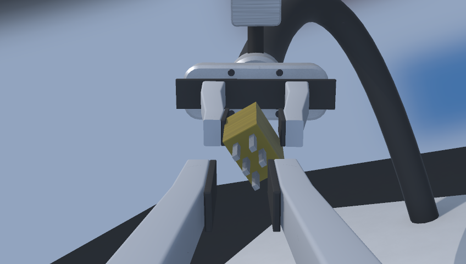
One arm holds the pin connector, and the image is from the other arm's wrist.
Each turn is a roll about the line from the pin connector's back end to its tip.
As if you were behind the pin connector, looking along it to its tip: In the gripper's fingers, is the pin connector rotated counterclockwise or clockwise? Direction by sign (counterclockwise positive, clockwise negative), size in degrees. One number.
-31
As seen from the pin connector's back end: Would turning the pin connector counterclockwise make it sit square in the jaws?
yes
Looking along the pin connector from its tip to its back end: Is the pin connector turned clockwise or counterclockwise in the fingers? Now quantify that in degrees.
31° counterclockwise
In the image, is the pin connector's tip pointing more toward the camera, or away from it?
toward
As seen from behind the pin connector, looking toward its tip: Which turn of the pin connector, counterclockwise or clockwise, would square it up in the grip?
counterclockwise
